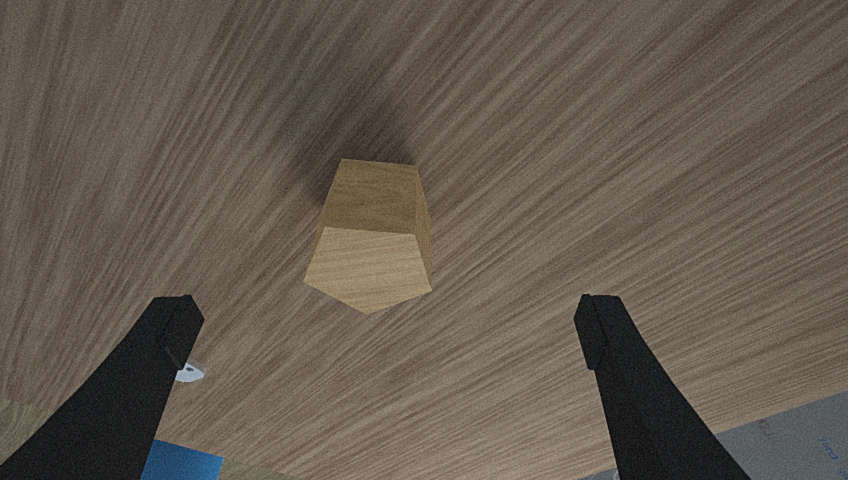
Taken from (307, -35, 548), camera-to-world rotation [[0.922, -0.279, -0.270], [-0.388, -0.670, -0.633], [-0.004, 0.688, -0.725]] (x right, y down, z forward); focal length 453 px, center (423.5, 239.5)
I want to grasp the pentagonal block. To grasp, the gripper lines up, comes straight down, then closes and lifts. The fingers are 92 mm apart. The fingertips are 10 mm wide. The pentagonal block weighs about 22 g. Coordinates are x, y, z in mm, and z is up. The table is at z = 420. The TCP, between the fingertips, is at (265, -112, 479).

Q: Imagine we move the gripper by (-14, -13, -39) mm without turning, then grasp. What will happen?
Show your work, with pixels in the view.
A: Open fingertips: (235, 244) and (512, 243)
Their height above the table: 20 mm
Way in: clear.
The fingers overlap it by 14 mm from their tips.
Width at the pads: 39 mm
Once gripped, the pads press on it about 5° from head-on.
Weight: about 22 g
Center of mass: (373, 234), 2 mm horizontally from the middle of where it's gripped
The pads can hold that.
Answer: It's held firmly, and lifts cleanly.
